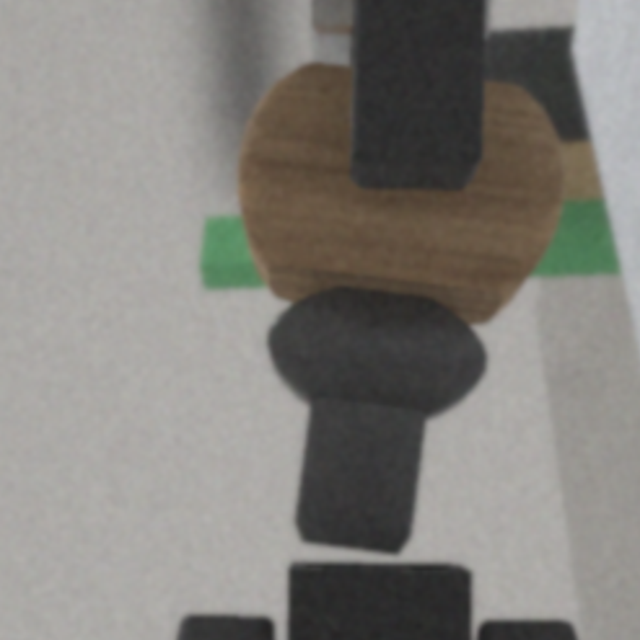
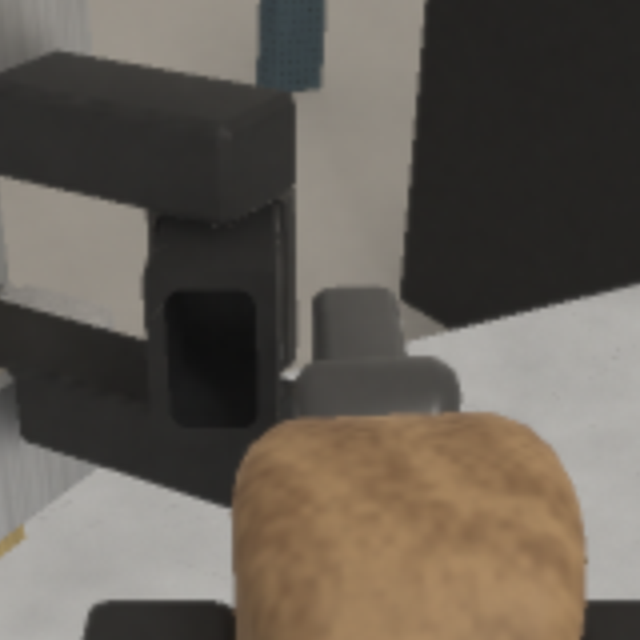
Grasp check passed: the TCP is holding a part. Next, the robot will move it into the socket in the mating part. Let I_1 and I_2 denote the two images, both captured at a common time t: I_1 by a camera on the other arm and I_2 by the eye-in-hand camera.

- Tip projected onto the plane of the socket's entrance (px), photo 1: (349, 557)
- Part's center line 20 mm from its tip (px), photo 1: (370, 392)
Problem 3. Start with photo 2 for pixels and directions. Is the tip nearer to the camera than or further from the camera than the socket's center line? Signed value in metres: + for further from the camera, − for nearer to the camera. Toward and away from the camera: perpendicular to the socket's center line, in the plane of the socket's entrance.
-0.004
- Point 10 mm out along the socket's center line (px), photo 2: (205, 410)
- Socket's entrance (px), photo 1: (377, 566)
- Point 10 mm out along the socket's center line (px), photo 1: (378, 475)
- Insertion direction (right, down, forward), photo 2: [0.00, -0.49, 0.87]
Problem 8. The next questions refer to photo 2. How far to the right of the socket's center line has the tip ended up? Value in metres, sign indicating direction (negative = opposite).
+0.014
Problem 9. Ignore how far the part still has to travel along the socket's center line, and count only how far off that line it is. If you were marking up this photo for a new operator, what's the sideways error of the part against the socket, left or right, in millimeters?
Right, 14 mm
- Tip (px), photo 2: (351, 339)
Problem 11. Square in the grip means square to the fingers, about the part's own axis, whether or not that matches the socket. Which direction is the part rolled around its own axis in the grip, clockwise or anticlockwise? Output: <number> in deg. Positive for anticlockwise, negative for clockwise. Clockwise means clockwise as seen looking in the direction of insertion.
0
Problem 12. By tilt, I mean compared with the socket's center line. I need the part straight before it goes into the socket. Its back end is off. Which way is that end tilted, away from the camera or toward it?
Away from the camera.
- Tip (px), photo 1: (349, 549)
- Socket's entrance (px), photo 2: (212, 360)
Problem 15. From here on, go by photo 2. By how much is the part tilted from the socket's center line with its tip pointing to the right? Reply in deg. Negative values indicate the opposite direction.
-4
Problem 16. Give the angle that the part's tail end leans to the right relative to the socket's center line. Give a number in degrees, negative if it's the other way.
+4
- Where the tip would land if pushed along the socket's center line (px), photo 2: (351, 334)
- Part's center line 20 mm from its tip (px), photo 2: (369, 467)
